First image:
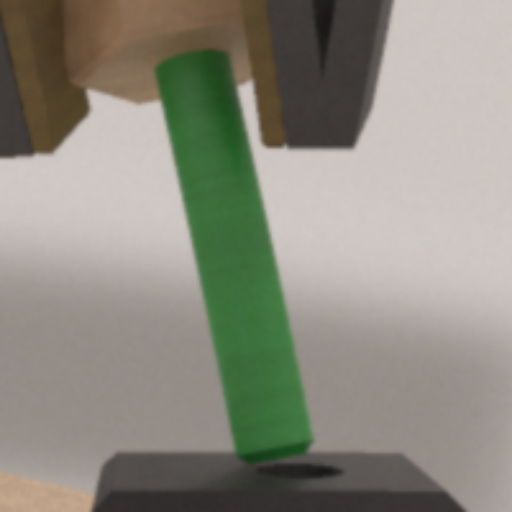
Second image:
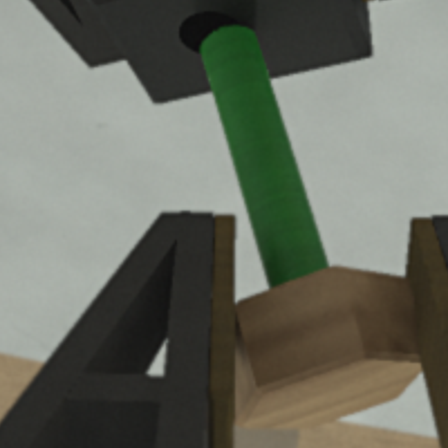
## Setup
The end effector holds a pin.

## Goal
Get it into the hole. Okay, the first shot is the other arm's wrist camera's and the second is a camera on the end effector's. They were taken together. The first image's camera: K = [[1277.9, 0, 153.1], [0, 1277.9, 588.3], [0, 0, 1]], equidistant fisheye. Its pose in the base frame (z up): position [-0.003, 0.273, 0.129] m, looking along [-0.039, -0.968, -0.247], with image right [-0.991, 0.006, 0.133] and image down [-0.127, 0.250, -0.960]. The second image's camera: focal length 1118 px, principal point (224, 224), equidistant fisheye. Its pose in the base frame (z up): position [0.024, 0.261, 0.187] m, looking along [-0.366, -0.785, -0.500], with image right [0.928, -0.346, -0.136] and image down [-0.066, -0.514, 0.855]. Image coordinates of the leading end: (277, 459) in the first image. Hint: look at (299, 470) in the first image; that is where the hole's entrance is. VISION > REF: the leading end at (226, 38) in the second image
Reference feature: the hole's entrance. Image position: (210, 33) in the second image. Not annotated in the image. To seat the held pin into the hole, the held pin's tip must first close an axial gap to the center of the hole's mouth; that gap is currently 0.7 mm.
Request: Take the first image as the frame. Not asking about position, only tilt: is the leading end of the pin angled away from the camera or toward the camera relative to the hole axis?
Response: Toward
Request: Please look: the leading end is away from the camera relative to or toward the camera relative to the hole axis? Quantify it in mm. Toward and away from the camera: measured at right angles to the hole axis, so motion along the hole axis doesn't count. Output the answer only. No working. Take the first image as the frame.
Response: 0.2 mm away
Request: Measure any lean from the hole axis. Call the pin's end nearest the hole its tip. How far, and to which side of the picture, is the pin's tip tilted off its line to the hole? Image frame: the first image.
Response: 13° to the right
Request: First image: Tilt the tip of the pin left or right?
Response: Left
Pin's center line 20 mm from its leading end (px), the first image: (218, 182)
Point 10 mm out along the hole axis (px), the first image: (302, 326)
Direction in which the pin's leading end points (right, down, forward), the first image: [0.20, 0.98, 0.06]
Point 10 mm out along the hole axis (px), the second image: (208, 112)
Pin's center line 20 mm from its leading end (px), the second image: (280, 215)
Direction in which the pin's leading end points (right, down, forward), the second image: [-0.24, -0.87, 0.44]
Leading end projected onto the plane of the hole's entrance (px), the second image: (226, 32)
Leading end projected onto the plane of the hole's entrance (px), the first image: (277, 469)
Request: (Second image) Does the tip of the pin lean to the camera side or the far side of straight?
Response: It leans to the camera side, by 6°.
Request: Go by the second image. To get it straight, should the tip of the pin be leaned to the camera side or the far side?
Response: Lean it 6° to the far side.
